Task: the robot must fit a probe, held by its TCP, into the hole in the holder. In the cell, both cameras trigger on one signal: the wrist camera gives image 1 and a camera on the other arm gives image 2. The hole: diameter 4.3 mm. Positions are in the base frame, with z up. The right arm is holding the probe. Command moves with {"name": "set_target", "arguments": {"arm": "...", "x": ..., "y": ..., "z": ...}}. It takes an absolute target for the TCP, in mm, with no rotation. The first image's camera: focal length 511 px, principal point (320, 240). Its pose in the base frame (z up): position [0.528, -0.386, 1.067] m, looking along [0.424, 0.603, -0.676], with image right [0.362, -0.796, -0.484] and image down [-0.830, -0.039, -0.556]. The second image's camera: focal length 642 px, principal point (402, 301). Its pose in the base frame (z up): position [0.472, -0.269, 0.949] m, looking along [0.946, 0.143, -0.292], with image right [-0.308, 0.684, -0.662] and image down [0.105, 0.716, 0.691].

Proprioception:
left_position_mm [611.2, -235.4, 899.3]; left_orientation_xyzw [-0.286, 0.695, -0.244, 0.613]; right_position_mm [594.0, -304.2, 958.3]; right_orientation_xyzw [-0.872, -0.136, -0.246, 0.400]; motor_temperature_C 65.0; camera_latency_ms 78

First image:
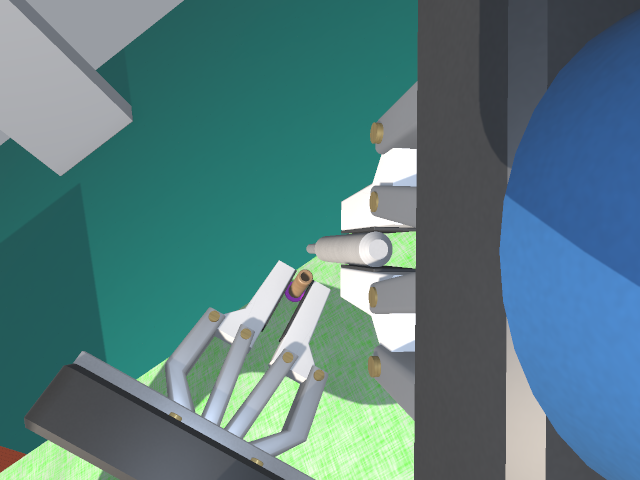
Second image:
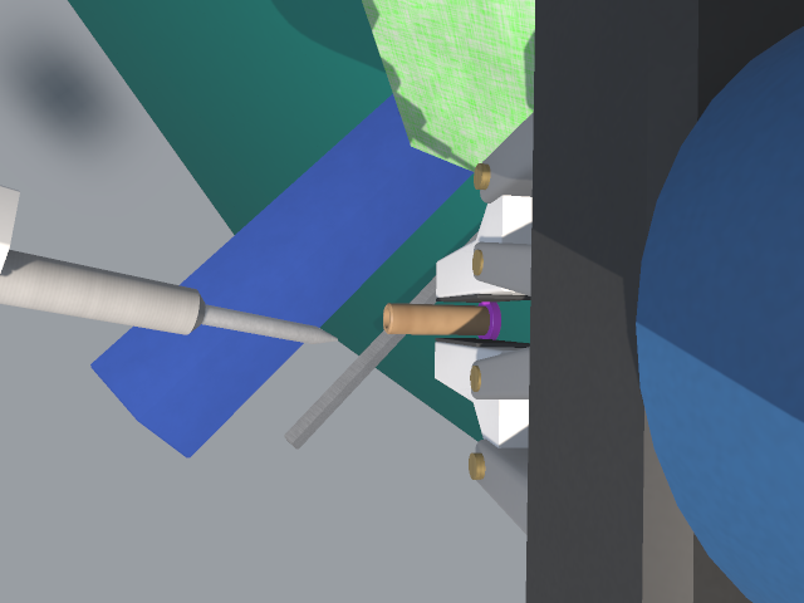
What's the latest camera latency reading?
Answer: 78 ms

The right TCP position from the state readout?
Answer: [594.0, -304.2, 958.3]
